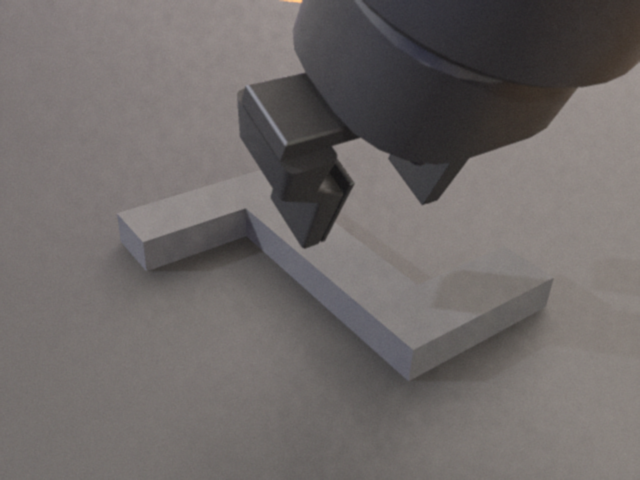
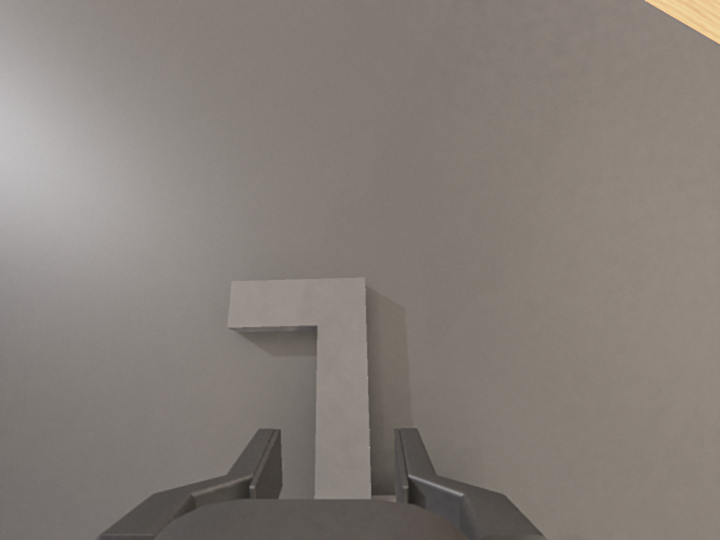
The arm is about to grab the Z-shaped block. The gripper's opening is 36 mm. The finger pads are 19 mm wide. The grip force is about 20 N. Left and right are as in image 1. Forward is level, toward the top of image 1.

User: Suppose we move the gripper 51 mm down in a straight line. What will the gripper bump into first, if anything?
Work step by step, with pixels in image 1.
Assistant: Path of the gripper's tip: (357, 197) to (347, 328)
Height above the table: 36 mm to -15 mm
After 34 mm, a finger hits the table at (303, 338).
Answer: The table
